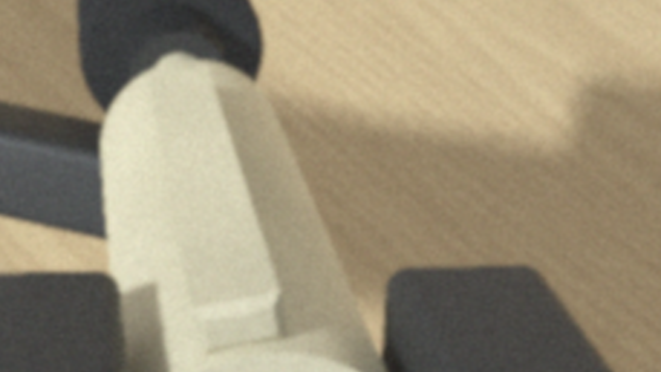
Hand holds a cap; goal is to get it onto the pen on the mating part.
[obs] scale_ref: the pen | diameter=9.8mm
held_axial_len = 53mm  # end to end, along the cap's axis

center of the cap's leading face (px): (190, 145)
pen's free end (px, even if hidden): (183, 100)
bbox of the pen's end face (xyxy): [166, 83, 200, 116]
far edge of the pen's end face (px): (187, 115)
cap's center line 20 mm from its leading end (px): (213, 237)
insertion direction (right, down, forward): [-0.01, -0.35, 0.94]
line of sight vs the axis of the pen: 17°
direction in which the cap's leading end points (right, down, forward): [-0.01, -0.35, 0.94]
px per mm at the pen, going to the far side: 11.1
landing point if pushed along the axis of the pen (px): (180, 102)
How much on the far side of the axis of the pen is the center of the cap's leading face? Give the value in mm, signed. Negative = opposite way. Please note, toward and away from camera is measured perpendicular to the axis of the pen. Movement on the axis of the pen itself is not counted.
+0.1
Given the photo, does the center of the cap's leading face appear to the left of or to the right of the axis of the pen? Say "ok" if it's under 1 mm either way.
ok
